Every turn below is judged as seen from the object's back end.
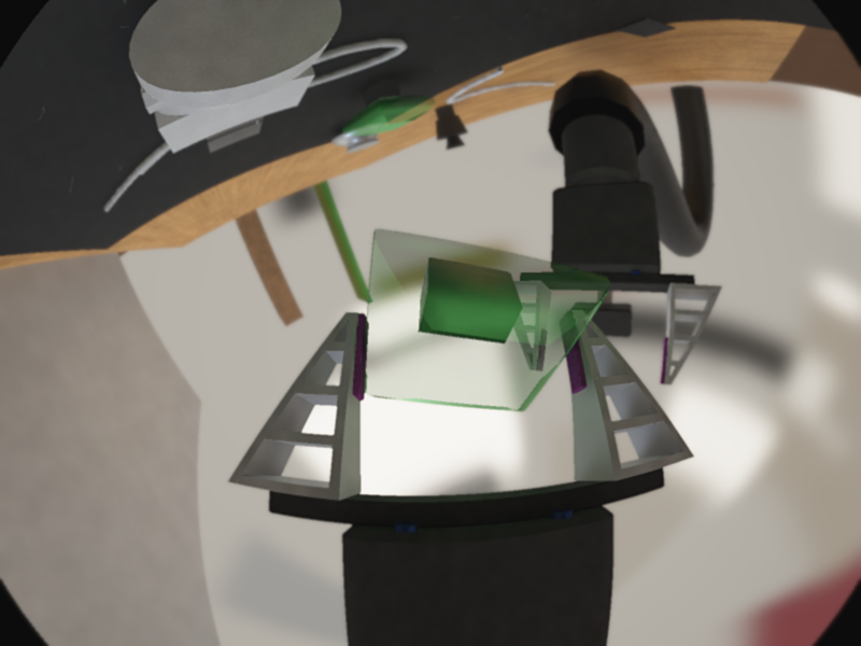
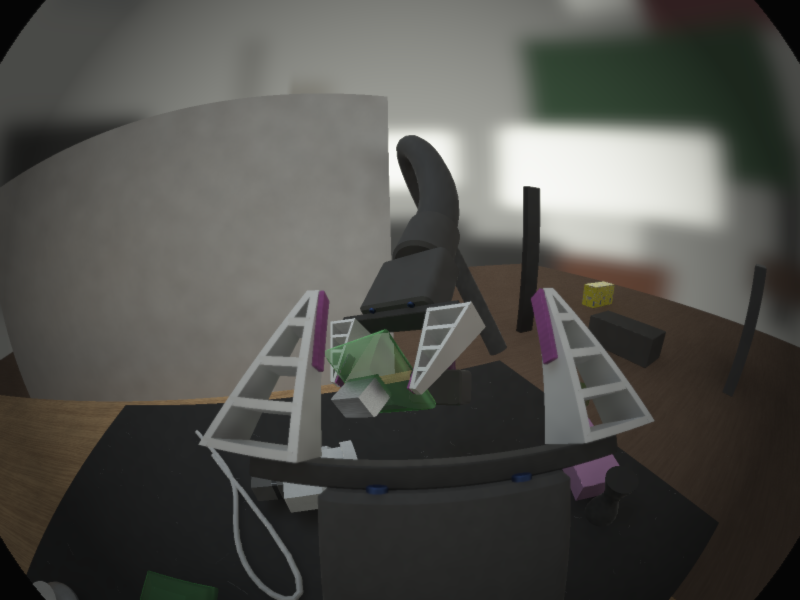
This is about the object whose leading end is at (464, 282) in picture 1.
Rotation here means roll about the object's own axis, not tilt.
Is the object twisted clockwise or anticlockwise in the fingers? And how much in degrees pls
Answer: clockwise, 11°
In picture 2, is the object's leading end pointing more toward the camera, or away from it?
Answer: toward
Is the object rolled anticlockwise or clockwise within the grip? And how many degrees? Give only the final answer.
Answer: clockwise, 11°
